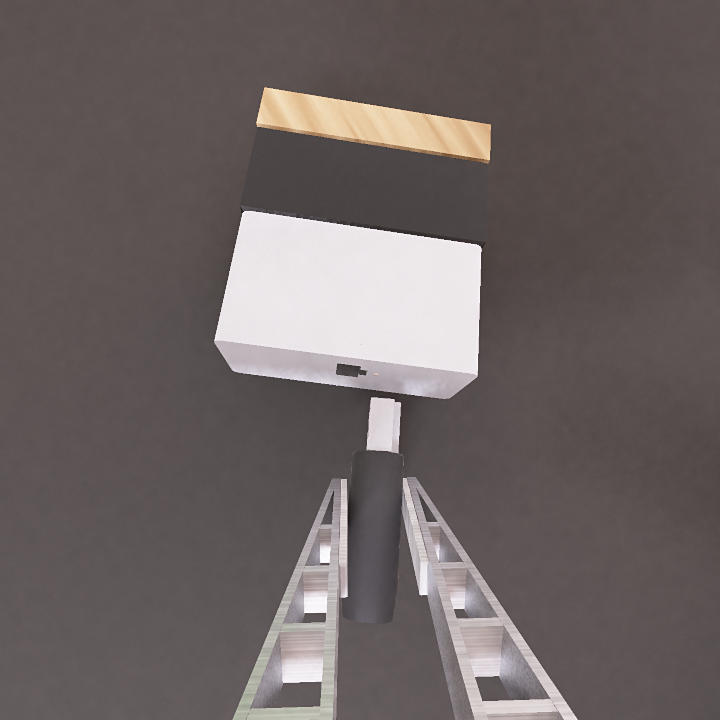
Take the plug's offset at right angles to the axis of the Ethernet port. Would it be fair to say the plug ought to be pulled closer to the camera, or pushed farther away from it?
pulled
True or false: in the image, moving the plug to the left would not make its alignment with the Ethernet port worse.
True
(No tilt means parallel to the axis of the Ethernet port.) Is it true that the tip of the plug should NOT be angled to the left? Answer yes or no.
yes
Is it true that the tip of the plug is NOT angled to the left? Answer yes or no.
no
